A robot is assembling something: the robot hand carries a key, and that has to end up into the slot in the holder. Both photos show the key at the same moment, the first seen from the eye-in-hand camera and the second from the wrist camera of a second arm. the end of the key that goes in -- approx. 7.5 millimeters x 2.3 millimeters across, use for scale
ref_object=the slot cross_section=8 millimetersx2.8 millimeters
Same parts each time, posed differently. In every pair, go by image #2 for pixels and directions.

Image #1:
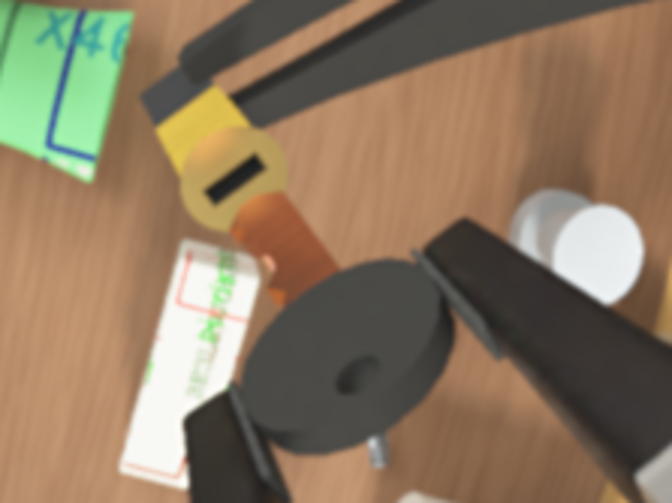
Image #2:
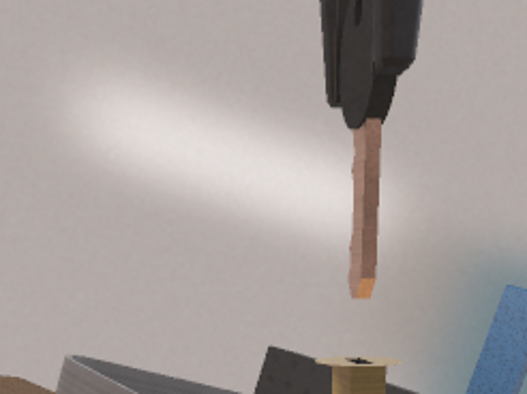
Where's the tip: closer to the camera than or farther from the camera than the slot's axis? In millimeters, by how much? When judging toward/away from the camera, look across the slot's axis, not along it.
0.0 mm
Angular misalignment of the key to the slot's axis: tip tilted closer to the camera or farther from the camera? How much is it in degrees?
0 degrees
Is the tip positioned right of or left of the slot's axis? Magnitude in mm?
0.0 mm
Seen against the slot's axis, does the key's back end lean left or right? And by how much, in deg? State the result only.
0 degrees

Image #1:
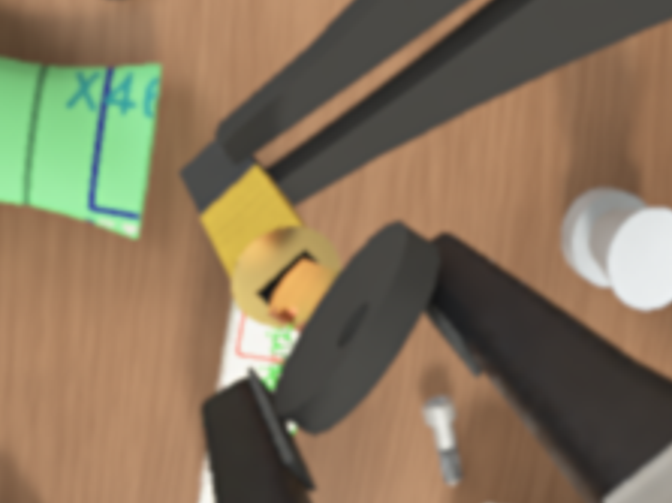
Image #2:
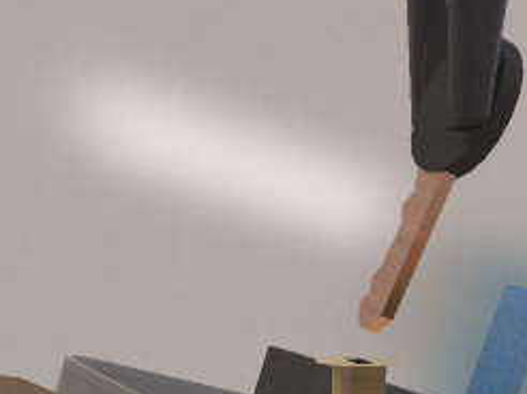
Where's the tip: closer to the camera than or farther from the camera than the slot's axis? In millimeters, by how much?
farther, 0.7 mm
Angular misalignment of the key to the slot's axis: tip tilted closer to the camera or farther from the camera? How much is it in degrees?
farther, 4 degrees
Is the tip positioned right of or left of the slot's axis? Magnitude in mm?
right, 1.2 mm
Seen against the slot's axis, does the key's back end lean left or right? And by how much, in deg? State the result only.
right, 22 degrees

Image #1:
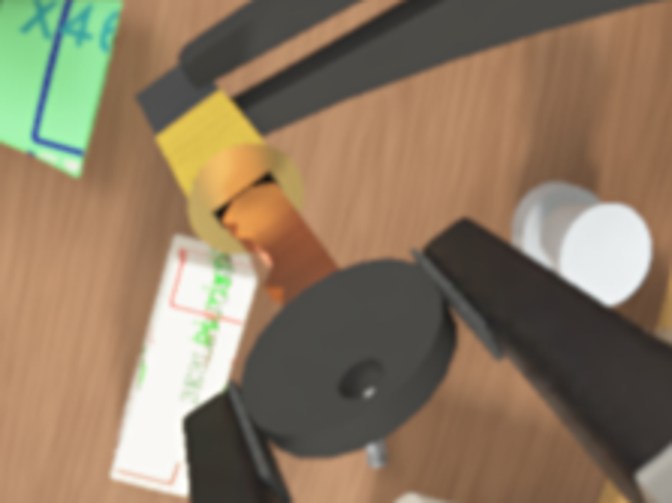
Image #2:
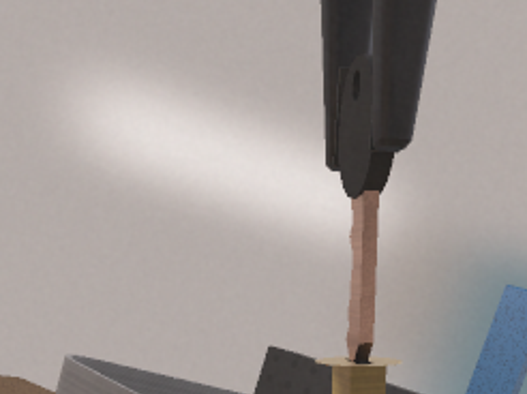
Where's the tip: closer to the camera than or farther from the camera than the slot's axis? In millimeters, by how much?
0.0 mm
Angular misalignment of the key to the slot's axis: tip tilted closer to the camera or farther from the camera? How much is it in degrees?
0 degrees
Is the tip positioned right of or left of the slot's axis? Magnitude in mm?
0.0 mm
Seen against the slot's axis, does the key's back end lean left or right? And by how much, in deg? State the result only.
0 degrees

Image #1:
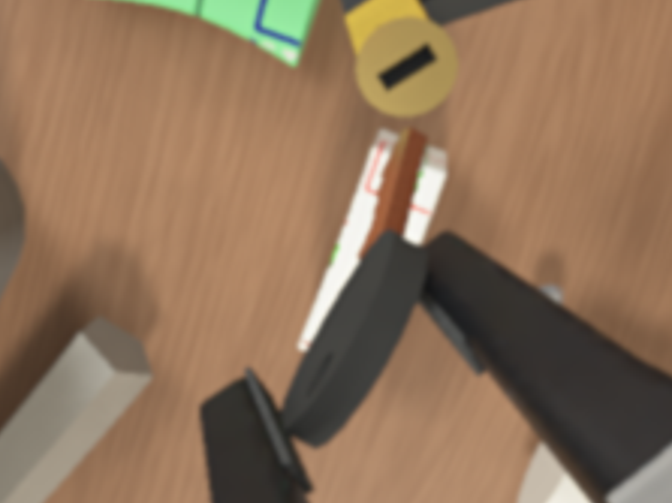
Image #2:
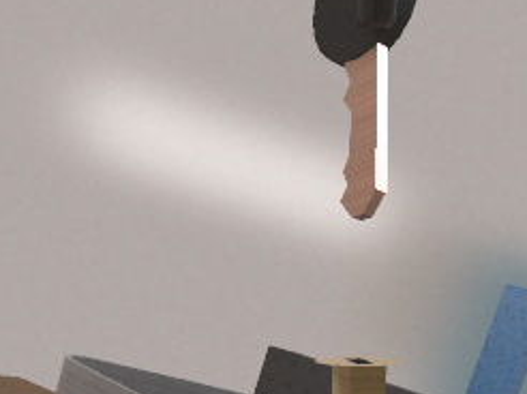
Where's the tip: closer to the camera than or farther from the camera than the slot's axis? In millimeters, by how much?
farther, 3.3 mm
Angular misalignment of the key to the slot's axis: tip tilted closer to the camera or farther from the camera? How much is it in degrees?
closer, 16 degrees
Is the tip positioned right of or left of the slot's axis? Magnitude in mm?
left, 0.2 mm
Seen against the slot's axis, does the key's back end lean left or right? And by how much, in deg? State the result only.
left, 1 degree

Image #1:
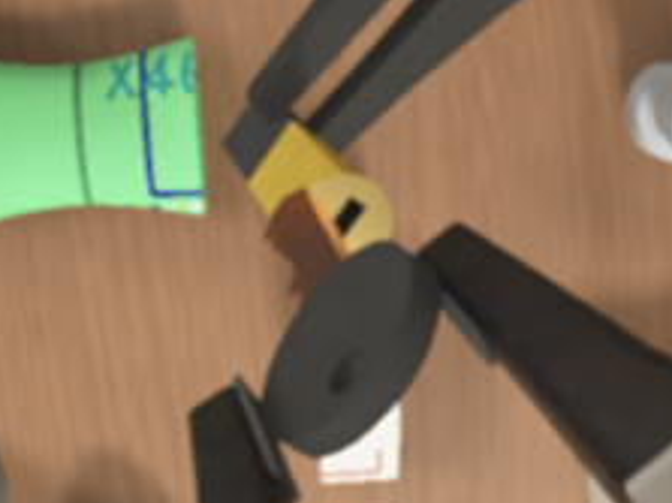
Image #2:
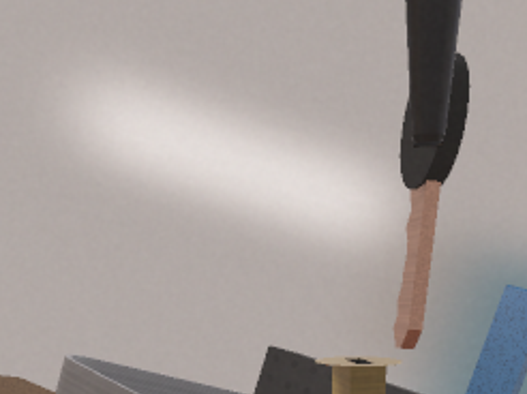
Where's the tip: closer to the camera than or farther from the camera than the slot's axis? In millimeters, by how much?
farther, 3.5 mm
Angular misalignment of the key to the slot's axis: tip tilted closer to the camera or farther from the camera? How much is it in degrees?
closer, 4 degrees
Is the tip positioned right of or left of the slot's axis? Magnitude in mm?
right, 7.1 mm
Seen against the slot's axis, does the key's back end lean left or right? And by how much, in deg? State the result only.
right, 4 degrees

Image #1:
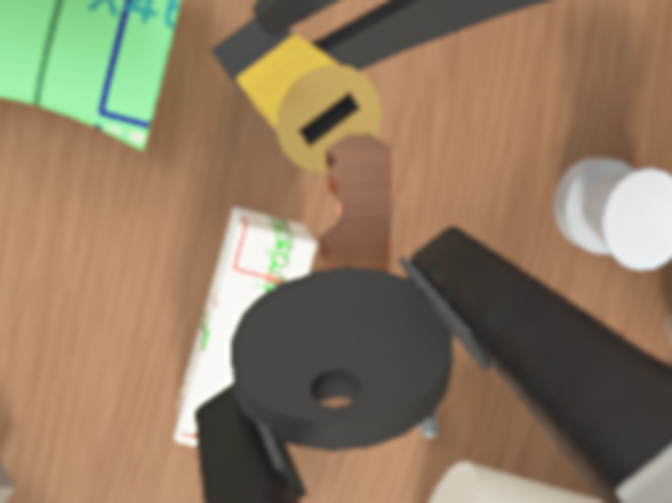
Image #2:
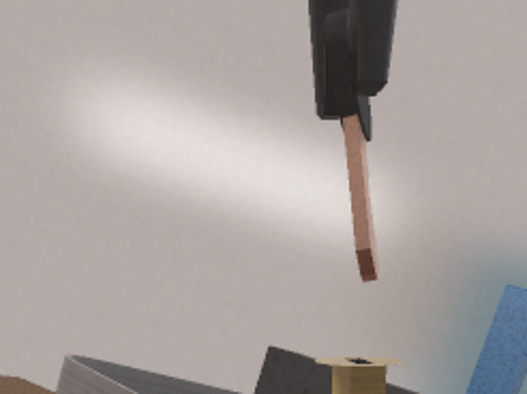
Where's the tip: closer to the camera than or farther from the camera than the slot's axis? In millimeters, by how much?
farther, 0.3 mm
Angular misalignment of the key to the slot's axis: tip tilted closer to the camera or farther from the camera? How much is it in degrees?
closer, 24 degrees
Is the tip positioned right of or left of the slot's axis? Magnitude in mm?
right, 1.2 mm
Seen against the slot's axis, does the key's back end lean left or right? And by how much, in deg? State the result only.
left, 7 degrees
